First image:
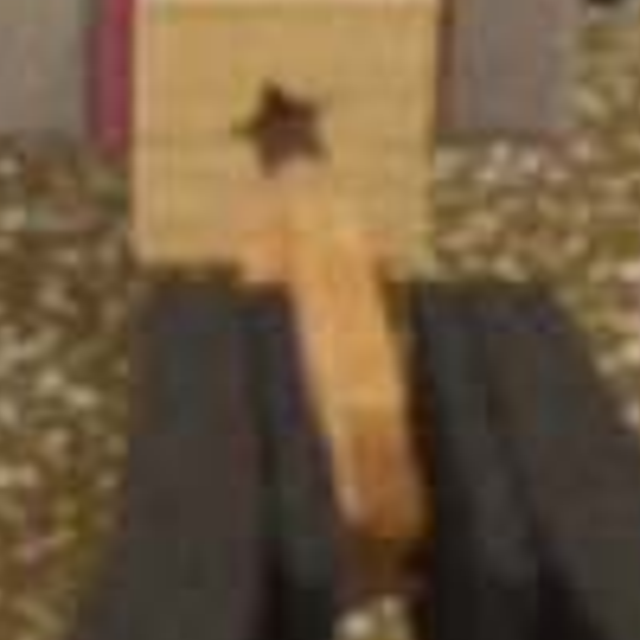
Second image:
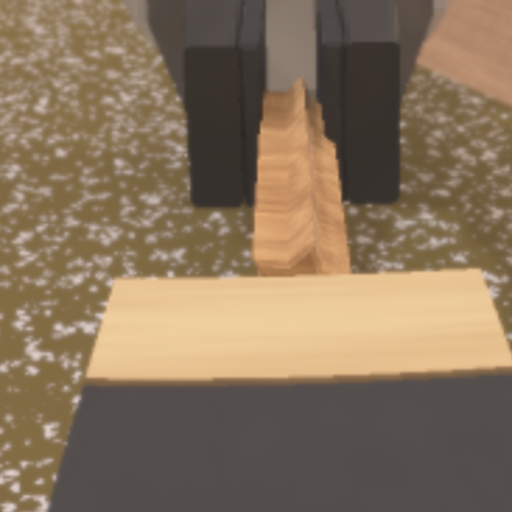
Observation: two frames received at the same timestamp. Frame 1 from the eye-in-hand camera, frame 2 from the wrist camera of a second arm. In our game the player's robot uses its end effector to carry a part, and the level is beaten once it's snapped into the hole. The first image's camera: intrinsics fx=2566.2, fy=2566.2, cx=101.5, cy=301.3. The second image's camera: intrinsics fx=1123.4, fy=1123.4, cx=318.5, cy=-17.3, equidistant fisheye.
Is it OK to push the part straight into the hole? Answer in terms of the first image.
Yes. It's lined up and straight, so push it straight in.
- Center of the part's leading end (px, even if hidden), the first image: (301, 228)
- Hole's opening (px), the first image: (283, 131)
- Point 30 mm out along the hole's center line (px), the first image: (315, 309)
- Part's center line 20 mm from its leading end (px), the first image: (325, 363)
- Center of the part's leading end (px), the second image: (298, 289)
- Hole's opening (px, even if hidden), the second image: (302, 420)
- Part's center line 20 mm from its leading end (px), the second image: (295, 188)
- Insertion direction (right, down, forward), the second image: [0.03, 0.20, -0.98]
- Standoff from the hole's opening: 17.6 mm
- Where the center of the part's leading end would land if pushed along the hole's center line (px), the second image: (302, 420)
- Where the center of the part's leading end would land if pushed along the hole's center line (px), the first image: (283, 131)
